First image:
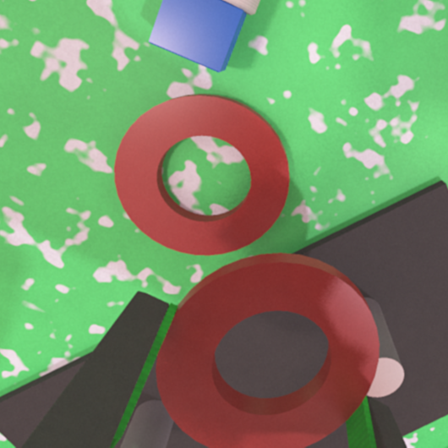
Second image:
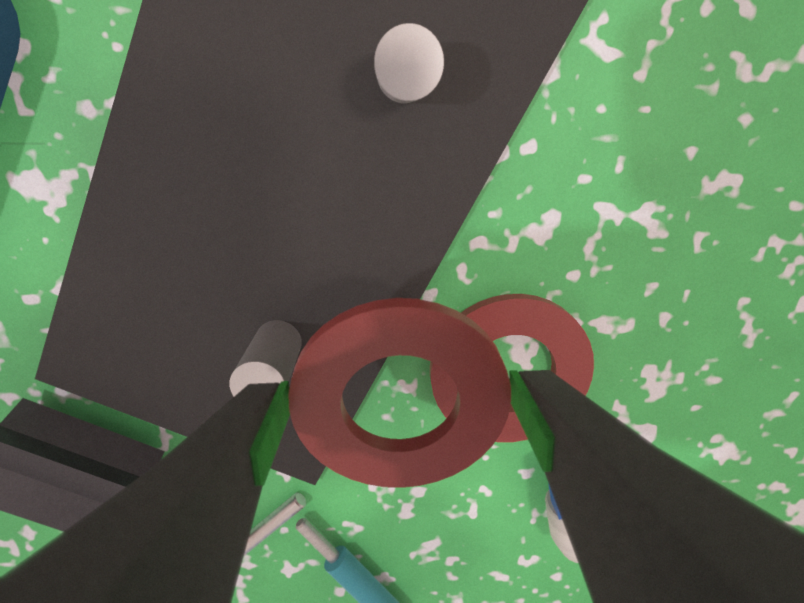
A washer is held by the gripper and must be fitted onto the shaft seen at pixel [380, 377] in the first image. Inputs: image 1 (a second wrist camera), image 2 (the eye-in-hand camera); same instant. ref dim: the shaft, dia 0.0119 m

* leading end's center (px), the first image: (273, 349)
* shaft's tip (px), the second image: (257, 386)
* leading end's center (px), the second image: (399, 394)
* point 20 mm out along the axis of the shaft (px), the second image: (229, 443)
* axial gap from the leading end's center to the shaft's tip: 6 mm
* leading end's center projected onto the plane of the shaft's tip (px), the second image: (399, 378)
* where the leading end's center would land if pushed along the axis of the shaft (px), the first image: (273, 327)
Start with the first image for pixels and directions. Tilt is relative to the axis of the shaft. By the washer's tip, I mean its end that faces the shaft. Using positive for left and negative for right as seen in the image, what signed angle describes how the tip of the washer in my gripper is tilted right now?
3°
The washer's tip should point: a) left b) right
b
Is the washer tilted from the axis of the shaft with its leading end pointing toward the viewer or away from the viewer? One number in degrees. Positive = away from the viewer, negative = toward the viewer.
4
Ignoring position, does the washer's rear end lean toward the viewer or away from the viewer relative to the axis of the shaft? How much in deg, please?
toward, 4 degrees
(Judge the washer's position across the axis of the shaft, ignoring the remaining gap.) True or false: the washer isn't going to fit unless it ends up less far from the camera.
False
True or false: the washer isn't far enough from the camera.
True
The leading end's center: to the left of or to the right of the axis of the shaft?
left
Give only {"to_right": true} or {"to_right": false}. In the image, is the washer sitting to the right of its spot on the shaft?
{"to_right": false}
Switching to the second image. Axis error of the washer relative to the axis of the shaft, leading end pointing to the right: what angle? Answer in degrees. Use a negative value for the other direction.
-2
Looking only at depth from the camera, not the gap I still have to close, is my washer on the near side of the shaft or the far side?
It's on the near side.
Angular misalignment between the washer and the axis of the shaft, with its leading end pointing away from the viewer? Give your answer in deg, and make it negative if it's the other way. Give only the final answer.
-4
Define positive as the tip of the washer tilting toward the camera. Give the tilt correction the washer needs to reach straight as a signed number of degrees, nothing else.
-4
